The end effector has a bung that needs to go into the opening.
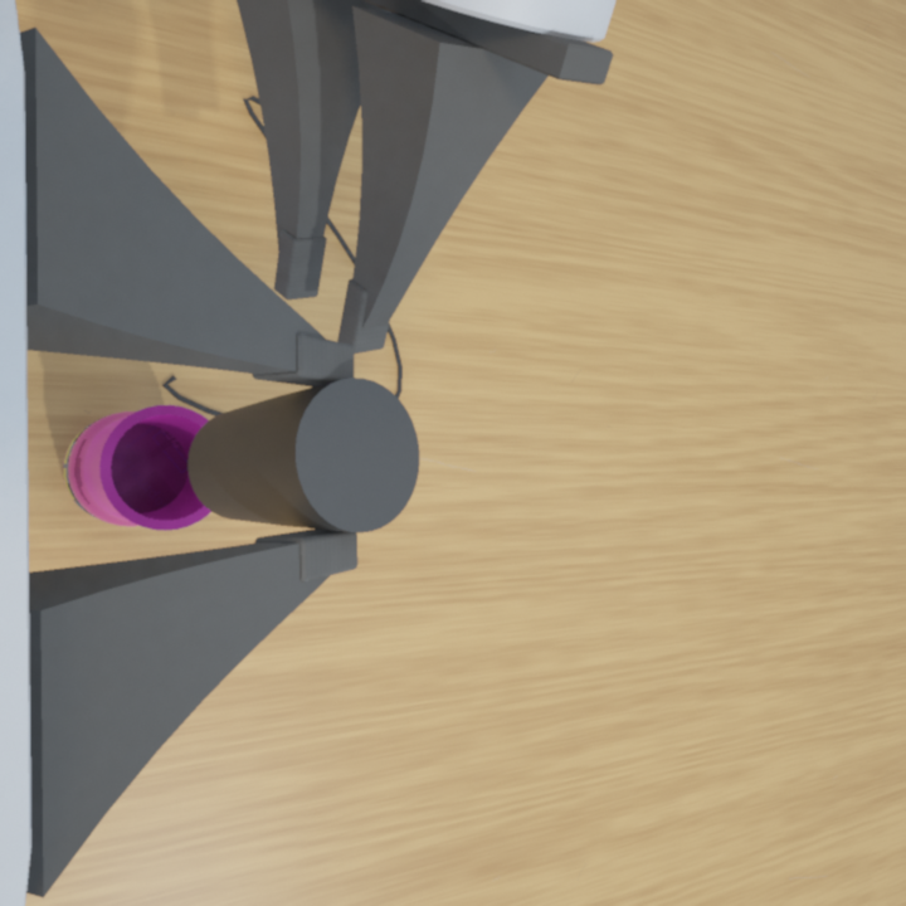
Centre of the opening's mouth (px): (167, 467)
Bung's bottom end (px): (239, 465)
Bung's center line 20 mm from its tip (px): (288, 461)
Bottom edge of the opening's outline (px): (167, 520)
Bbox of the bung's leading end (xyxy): [188, 410, 286, 519]
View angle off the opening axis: 10°
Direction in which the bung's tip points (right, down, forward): [-0.69, 0.06, 0.72]
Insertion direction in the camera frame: [-0.49, 0.03, 0.87]
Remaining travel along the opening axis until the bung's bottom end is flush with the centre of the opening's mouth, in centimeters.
Unclear from nearly end-on: about 2.60 to 4.90 cm. A side view would settle it.
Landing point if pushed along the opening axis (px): (201, 466)
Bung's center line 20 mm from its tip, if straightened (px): (265, 464)
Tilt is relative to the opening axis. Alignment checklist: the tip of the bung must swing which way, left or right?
right
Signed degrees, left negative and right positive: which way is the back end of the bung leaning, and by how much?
+15°
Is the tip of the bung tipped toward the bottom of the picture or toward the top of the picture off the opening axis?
Down
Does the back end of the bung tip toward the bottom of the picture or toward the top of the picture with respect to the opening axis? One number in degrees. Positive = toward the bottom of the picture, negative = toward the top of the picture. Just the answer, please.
-2
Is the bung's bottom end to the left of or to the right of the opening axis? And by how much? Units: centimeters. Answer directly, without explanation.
0.86 cm right
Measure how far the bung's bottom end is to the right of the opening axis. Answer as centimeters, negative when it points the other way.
0.86
